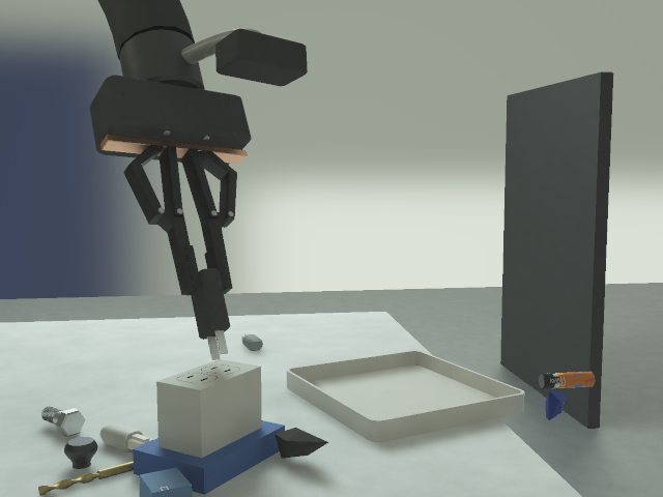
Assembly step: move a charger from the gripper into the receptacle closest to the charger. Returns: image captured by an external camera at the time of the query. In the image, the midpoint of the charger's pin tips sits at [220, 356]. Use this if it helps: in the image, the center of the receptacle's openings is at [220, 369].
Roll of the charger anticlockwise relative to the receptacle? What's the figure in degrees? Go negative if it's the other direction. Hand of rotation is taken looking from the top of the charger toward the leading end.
-20
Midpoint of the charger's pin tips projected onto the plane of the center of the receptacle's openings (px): [220, 368]
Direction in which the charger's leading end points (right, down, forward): [0.25, 0.90, -0.35]

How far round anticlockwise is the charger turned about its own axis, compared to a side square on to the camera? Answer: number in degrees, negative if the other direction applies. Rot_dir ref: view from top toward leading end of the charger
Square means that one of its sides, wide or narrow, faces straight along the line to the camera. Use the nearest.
30
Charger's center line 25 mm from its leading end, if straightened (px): [219, 323]

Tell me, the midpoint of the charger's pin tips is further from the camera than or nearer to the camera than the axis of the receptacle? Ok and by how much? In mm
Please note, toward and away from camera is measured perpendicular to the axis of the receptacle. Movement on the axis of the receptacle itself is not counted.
Hard to tell from this view: probably between 4 mm nearer and 8 mm further. A closer look or another angle would help.

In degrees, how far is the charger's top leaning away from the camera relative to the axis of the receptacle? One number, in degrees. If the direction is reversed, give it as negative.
29
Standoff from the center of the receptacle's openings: 8 mm
